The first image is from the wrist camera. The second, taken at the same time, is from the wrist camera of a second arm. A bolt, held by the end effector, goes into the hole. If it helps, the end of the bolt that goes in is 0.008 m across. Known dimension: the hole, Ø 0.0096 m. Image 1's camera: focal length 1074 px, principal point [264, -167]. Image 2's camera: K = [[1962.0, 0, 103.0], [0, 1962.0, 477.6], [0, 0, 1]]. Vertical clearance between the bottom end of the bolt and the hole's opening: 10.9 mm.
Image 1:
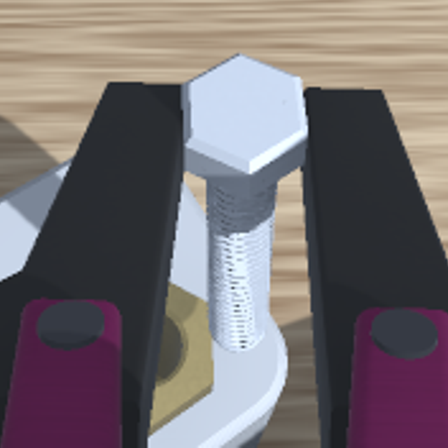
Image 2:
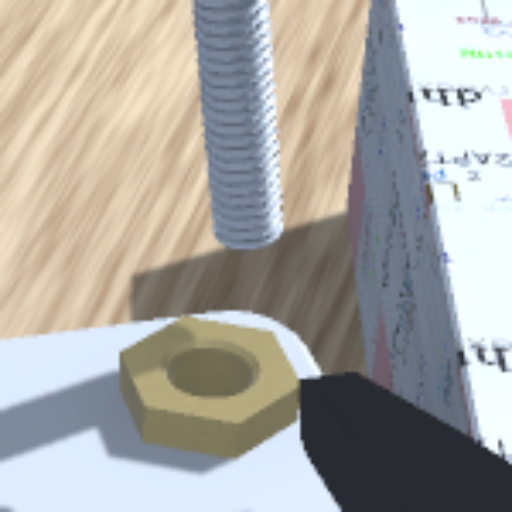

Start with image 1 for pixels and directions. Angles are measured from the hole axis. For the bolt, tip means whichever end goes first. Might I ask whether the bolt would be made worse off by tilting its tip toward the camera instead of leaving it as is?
Yes

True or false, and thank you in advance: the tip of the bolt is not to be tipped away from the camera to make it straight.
False

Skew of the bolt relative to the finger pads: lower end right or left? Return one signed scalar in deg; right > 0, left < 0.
0

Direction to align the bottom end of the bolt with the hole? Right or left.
left

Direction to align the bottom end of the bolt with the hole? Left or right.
left

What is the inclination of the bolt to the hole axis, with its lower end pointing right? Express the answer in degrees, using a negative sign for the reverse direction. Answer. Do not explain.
5

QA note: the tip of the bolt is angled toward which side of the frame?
Right
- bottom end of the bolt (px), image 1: [237, 323]
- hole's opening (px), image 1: [148, 345]
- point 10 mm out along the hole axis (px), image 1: [150, 321]
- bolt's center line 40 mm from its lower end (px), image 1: [242, 158]
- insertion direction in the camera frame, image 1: [-0.11, 0.66, 0.74]
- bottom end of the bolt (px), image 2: [248, 231]
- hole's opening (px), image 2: [210, 367]
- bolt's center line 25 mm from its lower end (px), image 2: [232, 29]
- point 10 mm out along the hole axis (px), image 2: [215, 292]
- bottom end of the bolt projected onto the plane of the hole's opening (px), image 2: [241, 312]
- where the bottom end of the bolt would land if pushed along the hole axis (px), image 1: [230, 348]

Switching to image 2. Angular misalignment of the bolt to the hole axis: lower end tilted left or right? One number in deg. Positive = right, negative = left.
7
